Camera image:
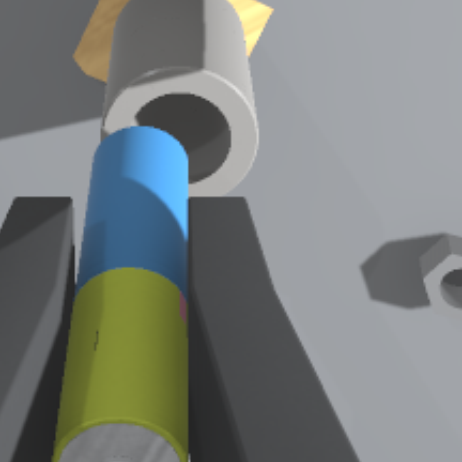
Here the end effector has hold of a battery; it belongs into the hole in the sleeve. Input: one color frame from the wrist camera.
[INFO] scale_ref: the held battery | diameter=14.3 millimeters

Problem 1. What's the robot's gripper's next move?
Swing the battery's rear end 5° to the near side, pivoting on its tip. Move the battery 0.59 cm right. Then guide it straight in.
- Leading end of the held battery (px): (140, 164)
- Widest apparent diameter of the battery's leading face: 96 px
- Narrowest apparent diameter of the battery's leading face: 79 px
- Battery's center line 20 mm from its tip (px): (134, 262)
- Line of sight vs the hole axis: 31°
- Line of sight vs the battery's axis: 38°
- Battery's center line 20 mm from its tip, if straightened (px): (136, 250)
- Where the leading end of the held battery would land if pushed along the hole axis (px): (142, 137)
